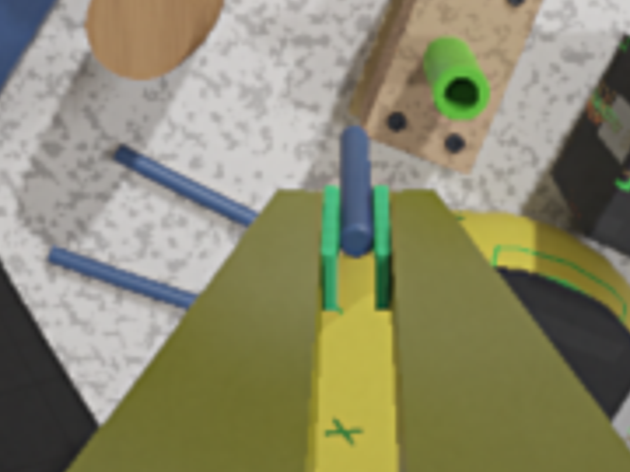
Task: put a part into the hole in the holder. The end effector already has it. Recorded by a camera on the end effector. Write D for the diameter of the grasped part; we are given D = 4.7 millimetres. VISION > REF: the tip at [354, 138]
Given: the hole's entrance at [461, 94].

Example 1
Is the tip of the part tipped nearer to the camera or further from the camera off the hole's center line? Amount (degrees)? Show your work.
If it were straight, the part would be seen about 16° from end-on
It's seen about 18° from end-on
Its back end leans 18 - 16 = 2° further from the camera, so its tip points nearer to the camera
Final answer: Nearer, 2°
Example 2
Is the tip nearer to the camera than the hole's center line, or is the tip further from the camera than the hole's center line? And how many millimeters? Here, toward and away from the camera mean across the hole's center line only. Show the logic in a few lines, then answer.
Tip at [354, 138], hole at [461, 94]
Gap along the axis ≈ 10.6 mm
Pushed straight in, it lands at [354, 121]
Its miss has a component of 5.4 px further from the camera
Scale that way ≈ 5.65 px/mm
Offset = 5.4 / 5.65 = 1.0 mm
Final answer: Further, 1.0 mm
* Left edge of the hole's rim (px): [443, 97]
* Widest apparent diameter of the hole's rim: 37 px
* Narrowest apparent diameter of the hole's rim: 35 px
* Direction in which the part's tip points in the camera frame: [-0.01, -0.18, 0.98]
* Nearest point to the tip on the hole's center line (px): [468, 110]
